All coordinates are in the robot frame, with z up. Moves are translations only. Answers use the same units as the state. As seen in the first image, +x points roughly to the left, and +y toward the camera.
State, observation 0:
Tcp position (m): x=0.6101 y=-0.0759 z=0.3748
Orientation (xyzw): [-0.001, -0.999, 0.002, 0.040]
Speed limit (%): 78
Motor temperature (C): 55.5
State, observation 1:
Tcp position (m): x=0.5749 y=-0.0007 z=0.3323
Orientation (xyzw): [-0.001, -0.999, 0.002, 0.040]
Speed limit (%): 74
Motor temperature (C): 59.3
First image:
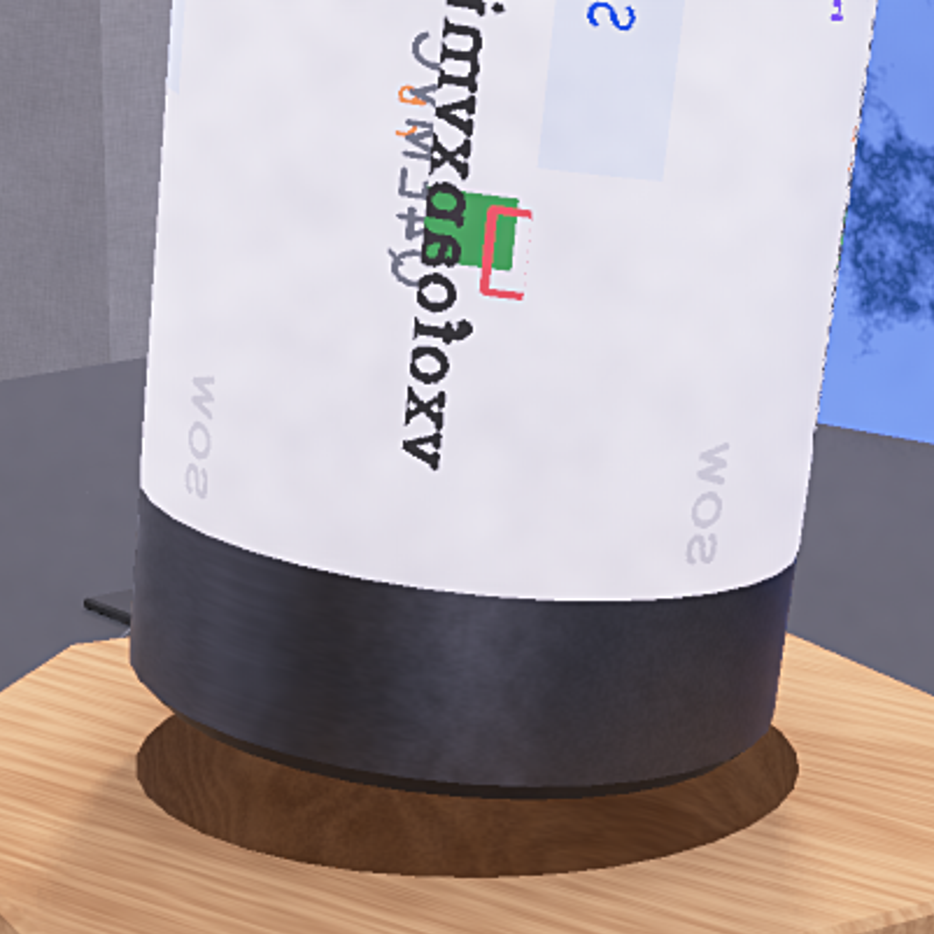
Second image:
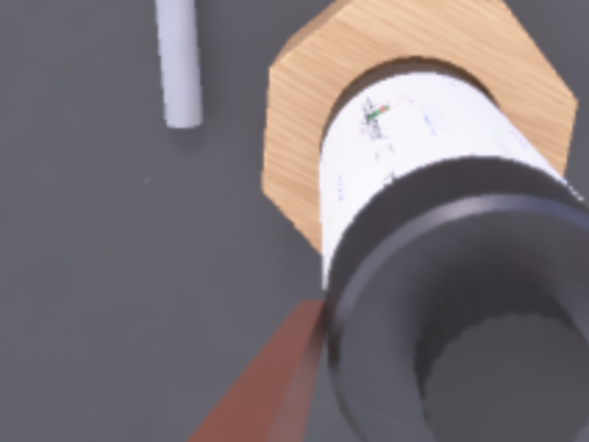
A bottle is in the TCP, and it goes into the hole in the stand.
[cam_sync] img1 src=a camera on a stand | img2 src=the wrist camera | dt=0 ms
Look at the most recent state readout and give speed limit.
74%
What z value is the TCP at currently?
0.3323
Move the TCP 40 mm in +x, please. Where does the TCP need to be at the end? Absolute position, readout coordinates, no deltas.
x=0.6149 y=-0.0007 z=0.3323
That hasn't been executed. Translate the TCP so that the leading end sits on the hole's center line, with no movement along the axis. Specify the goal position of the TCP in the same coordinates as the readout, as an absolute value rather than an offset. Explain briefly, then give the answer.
Now at x=0.5749 y=-0.0007 z=0.3323
Move by x=-0.0018 y=0.0003 z=0.0000
x: 0.5749 - 0.0018 = 0.5731
y: -0.0007 + 0.0003 = -0.0004
z: 0.3323 + 0.0000 = 0.3323
=> x=0.5731 y=-0.0004 z=0.3323
